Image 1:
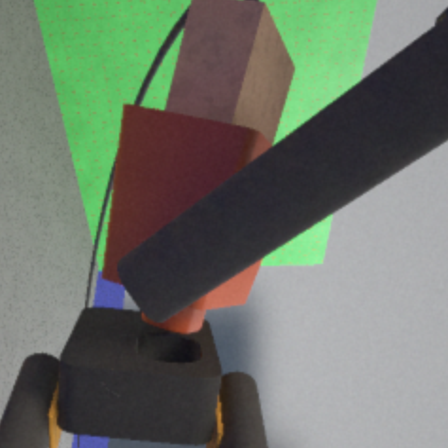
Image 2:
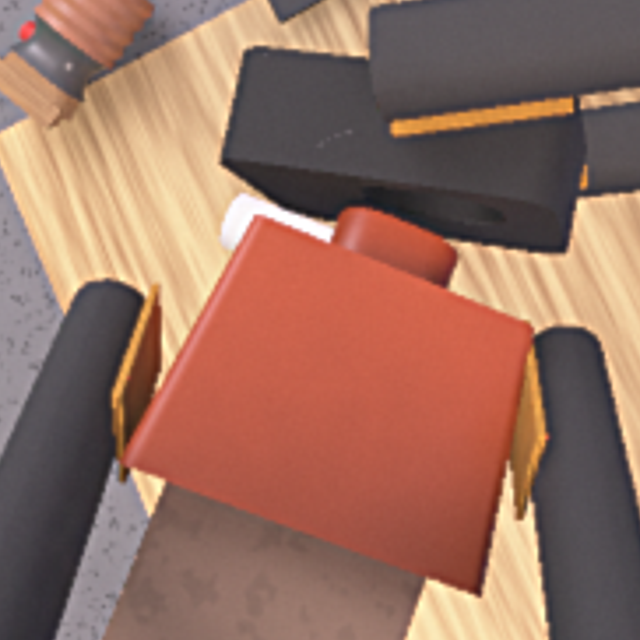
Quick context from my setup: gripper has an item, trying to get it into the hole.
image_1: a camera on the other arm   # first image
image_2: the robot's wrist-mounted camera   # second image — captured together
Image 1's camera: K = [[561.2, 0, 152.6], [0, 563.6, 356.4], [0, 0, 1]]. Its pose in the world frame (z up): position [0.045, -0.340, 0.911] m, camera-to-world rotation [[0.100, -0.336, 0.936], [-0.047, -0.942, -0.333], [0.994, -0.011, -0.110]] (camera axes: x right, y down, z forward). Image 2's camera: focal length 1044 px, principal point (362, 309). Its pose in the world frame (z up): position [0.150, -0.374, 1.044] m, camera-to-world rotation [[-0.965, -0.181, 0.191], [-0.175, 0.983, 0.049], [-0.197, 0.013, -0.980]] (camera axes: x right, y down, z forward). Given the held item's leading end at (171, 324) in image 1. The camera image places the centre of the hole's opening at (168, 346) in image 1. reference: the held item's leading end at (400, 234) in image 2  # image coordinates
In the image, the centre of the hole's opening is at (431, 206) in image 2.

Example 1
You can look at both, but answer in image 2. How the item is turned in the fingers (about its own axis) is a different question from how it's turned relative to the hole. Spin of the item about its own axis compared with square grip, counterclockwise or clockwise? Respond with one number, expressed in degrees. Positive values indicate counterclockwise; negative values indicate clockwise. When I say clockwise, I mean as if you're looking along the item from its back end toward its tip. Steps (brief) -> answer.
Across its tip, its midline runs from (344, 211) to (454, 256)
Square in the fingers, that would run from (343, 213) to (456, 254)
So it's rolled about 9° clockwise
Answer: -9
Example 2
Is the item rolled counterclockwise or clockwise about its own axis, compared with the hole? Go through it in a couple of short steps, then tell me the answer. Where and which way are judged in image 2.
Across its tip, its midline runs from (344, 211) to (454, 256)
Matched to the hole, that would run from (345, 219) to (456, 249)
So it's rolled about 24° clockwise
Answer: clockwise
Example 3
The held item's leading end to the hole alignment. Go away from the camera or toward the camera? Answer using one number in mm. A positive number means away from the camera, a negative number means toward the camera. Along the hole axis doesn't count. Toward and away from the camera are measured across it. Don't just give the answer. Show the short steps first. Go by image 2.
Image 2: tip at (400, 234), hole at (431, 206)
Image 1: tip at (171, 324), hole at (168, 346)
Let g be the gap along the axis, d the offset away from image 2's camera, and s the offset to the right in image 2
s ≈ -3.5 mm
In image 2 it looks 4.6 mm out along the axis: 0.98 g + 0.2 d = 4.6
In image 1 it looks 0.0 mm across the axis (right is positive): -0.98 d - 0.2 s = 0.0
Solving: g = 4.5 mm, d = 0.7 mm
Answer: -0.7
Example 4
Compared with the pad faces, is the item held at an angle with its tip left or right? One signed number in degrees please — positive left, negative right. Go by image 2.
-15
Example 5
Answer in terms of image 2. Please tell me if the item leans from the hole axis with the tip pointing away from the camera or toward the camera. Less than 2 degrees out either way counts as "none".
away
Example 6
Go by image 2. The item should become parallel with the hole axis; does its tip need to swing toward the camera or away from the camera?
toward
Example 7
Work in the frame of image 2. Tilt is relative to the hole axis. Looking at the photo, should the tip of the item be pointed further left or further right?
It should be pointed further left.
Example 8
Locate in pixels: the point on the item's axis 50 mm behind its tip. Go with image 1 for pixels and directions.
(230, 107)
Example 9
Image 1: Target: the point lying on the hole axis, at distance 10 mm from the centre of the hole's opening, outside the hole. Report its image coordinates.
(173, 306)
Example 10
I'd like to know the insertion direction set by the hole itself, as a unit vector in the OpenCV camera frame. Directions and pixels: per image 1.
[-0.10, 0.93, 0.35]
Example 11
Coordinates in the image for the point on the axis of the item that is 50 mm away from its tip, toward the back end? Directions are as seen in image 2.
(270, 583)
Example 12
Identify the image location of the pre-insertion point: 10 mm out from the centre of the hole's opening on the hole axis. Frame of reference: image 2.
(417, 276)
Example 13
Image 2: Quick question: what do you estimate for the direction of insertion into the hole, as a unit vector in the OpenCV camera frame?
[0.20, -0.98, 0.09]
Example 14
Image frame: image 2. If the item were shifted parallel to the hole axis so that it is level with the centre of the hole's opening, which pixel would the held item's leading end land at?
(406, 202)
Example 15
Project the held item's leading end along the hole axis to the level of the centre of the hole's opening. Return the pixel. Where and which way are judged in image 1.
(169, 342)
